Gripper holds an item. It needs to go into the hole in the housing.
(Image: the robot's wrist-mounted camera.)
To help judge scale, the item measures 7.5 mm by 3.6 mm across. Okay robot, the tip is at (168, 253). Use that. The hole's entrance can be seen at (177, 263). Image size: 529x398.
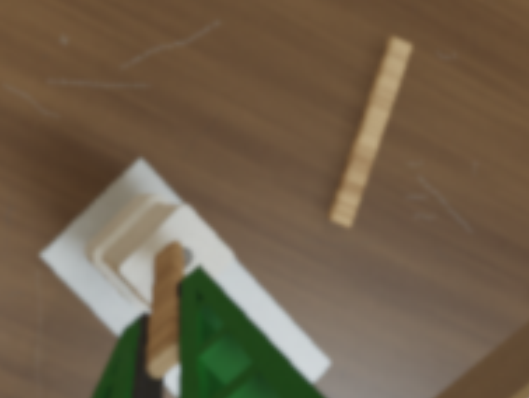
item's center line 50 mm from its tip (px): (167, 340)
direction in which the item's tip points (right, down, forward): [0.00, -0.15, 0.99]
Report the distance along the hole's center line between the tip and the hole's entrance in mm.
Unclear when looking along the axis: roughly 0 to 12 mm. A side view would settle it.
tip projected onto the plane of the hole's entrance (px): (167, 252)
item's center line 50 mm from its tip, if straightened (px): (234, 278)
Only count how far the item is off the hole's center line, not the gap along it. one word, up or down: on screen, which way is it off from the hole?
up
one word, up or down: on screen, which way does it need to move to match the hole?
down
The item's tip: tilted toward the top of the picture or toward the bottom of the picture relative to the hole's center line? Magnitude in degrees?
up, 11°
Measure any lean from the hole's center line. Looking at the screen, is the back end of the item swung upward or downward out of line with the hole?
downward
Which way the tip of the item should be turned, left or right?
It should be turned to the left.
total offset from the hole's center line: 3.3 mm
